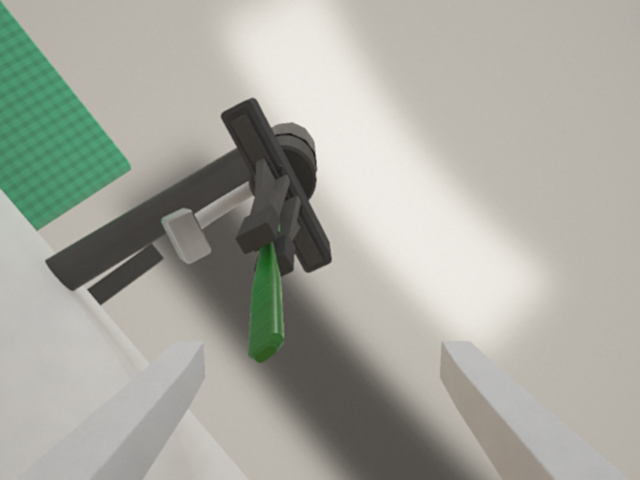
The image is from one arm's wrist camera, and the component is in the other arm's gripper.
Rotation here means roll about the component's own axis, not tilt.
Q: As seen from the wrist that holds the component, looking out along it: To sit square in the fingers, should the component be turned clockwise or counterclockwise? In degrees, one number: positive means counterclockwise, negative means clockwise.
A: 15.5

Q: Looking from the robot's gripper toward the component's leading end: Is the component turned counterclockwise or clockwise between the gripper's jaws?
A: clockwise

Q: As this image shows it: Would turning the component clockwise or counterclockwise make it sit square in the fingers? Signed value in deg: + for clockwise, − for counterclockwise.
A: 15.5

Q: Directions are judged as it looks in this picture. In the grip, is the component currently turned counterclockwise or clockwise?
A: counterclockwise
